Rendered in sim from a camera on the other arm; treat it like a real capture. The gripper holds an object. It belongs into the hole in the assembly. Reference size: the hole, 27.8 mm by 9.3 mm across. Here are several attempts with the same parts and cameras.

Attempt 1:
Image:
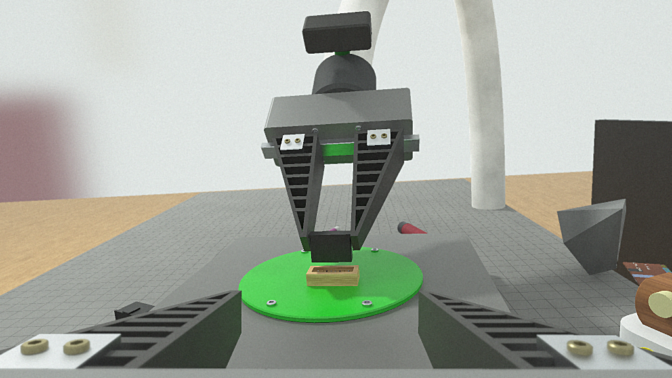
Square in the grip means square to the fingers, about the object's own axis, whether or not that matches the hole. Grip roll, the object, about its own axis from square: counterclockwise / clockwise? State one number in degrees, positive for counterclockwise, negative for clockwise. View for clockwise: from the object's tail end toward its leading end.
0
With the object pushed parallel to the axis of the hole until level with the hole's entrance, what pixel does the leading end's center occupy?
(332, 269)

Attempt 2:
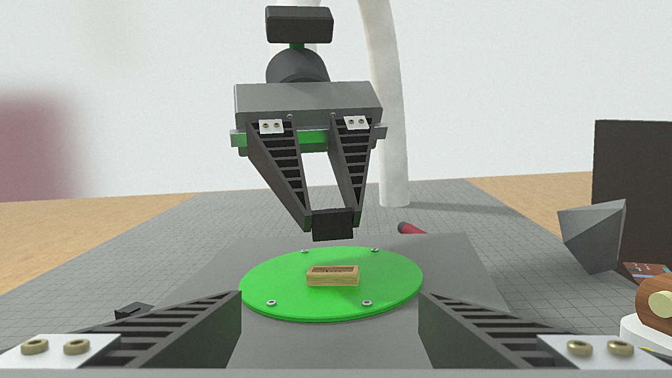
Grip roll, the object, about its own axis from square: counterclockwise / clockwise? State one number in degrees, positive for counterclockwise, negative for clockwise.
-12
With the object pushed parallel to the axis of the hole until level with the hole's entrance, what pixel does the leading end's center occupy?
(335, 268)

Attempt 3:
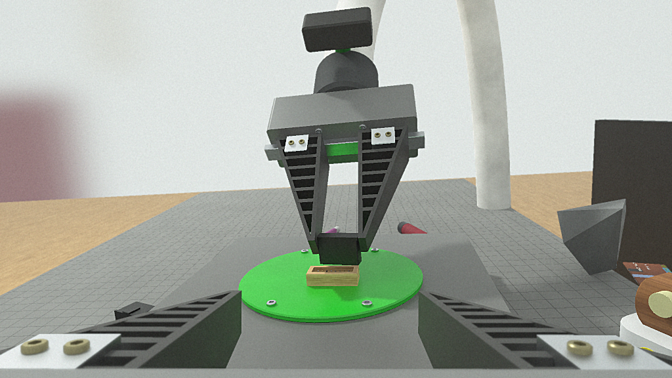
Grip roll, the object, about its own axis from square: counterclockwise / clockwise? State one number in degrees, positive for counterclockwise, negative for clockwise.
-11
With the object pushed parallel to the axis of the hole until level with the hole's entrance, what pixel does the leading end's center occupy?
(341, 270)

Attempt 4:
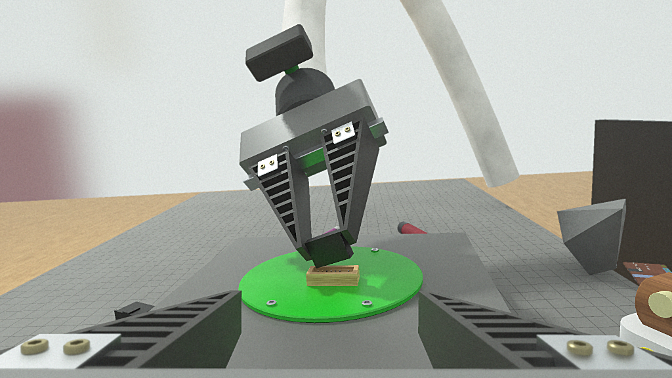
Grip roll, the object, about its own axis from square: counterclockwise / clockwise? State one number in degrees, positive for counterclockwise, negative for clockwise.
-12
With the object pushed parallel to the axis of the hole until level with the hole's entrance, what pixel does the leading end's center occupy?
(335, 268)

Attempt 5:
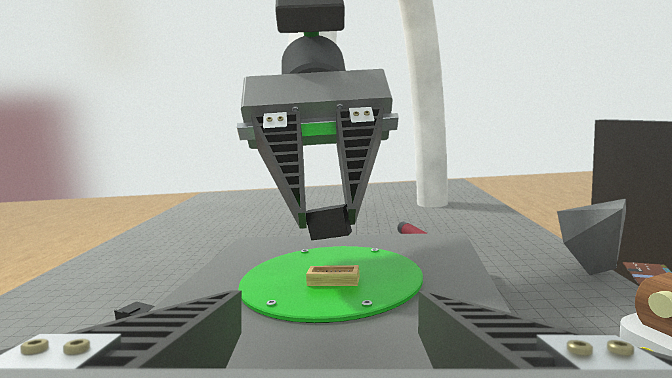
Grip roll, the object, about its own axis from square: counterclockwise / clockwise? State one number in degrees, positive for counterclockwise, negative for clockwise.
-23
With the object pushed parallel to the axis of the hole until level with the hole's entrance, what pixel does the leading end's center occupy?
(333, 270)

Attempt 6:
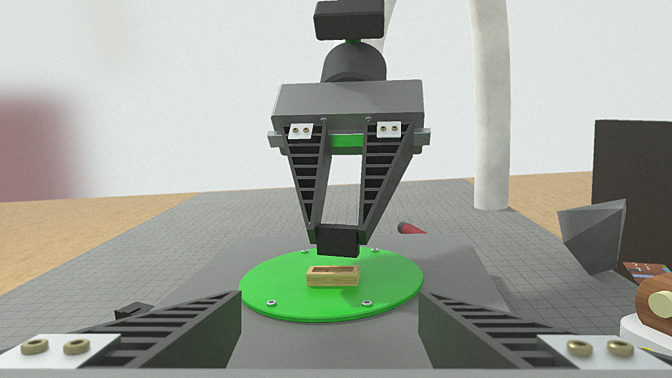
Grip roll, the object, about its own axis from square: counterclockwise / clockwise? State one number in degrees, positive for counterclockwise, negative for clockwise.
-9
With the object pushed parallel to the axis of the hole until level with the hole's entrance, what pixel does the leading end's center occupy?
(339, 272)

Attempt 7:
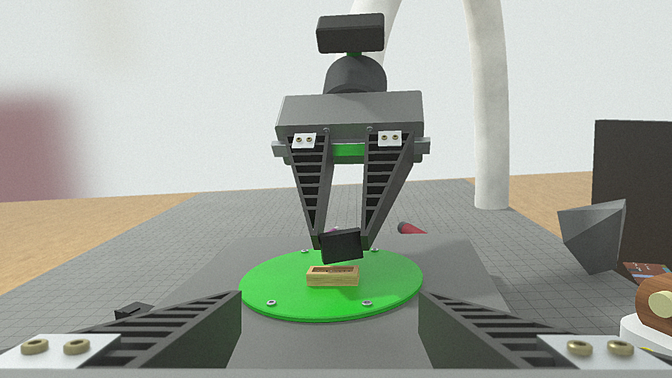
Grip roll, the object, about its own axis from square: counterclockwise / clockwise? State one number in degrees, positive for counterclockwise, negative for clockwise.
20
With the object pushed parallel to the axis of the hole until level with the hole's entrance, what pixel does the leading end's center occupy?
(343, 269)

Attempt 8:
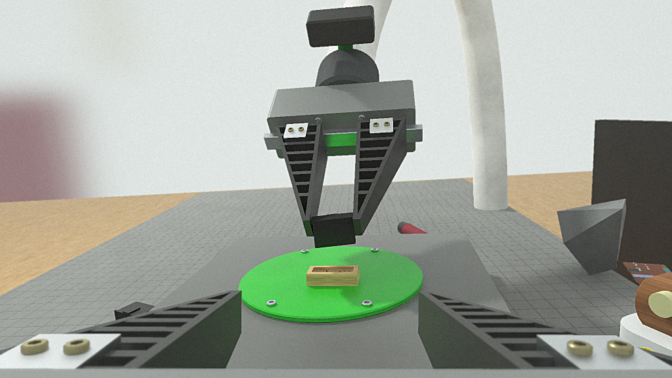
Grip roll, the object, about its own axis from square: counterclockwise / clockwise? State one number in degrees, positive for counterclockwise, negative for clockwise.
13
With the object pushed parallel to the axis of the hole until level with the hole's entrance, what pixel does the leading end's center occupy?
(336, 269)
